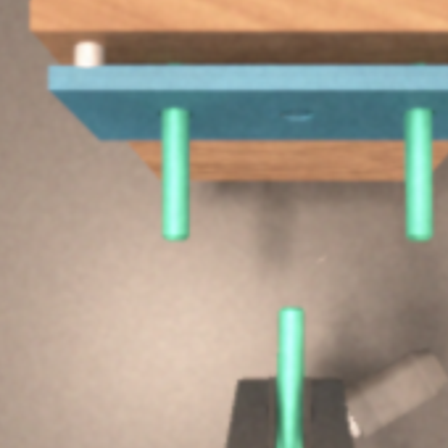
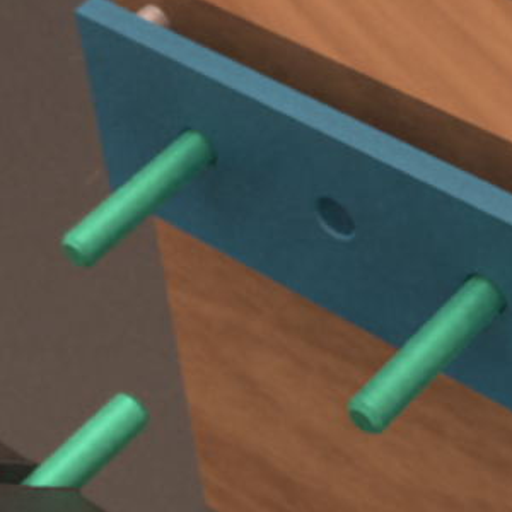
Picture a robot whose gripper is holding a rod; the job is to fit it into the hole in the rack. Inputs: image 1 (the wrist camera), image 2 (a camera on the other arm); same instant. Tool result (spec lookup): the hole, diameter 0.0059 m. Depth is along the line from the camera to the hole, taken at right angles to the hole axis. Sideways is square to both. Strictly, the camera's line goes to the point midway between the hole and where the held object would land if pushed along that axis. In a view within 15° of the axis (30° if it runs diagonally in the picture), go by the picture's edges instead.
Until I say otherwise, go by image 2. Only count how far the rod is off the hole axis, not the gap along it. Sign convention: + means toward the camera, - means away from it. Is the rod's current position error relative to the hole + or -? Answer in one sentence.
The error is -.
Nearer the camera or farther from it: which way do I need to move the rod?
Nearer the camera.
